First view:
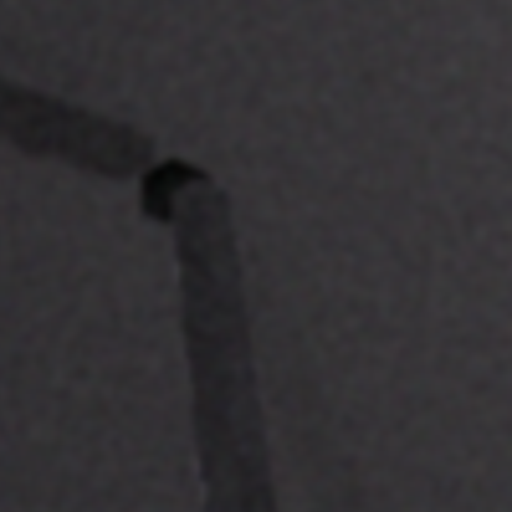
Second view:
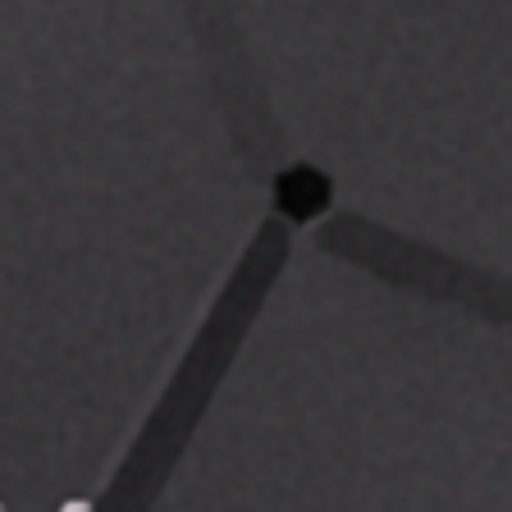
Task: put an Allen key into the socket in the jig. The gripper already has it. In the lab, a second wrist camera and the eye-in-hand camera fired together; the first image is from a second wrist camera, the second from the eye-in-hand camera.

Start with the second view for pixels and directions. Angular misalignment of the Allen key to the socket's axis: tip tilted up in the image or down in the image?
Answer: Up
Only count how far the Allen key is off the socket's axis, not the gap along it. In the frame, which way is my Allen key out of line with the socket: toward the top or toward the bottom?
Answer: bottom
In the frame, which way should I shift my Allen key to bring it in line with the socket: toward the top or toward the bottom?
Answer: top
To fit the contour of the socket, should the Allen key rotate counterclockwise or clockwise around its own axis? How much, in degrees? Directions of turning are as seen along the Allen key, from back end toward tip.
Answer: 2° clockwise
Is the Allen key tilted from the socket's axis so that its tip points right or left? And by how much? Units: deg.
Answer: 1° right
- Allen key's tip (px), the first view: [199, 207]
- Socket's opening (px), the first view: [172, 195]
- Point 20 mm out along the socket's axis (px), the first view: [181, 327]
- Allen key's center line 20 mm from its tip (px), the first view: [214, 319]
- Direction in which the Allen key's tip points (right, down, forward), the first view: [-0.05, -0.43, 0.90]
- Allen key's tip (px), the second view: [268, 237]
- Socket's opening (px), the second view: [302, 195]
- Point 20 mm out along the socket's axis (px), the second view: [250, 273]
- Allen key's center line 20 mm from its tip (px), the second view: [208, 343]
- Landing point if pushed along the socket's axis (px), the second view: [283, 215]
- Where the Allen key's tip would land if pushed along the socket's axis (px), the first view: [196, 171]
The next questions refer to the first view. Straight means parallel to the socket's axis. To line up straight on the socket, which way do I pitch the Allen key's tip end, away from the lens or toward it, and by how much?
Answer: Toward the lens, 5°
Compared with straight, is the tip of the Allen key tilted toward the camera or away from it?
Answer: The tip is tilted 5° away from the camera.
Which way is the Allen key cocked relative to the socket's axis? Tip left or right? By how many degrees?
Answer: 1° left
